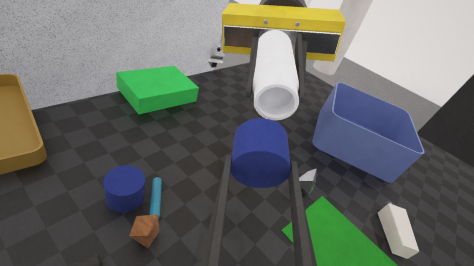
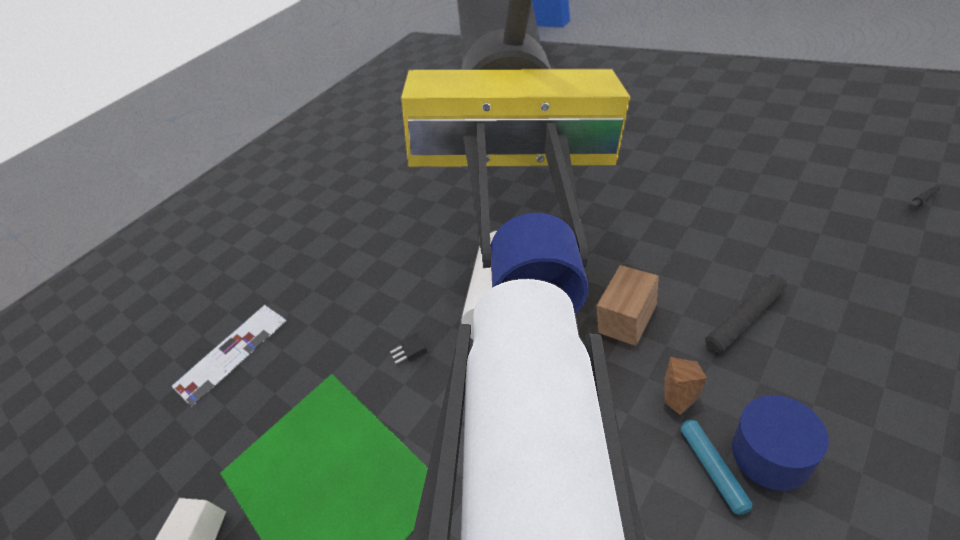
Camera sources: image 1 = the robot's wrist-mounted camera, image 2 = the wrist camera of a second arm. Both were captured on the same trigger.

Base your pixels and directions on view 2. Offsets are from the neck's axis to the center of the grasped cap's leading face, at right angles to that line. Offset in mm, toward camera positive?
-15.9 mm
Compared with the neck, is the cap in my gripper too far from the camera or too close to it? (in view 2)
It's too far from the camera.
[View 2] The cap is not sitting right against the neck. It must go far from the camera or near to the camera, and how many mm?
Near to the camera, by 15.9 mm.
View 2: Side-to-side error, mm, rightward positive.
6.6 mm
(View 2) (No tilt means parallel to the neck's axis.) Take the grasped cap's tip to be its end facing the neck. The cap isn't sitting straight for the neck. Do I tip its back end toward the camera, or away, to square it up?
Toward
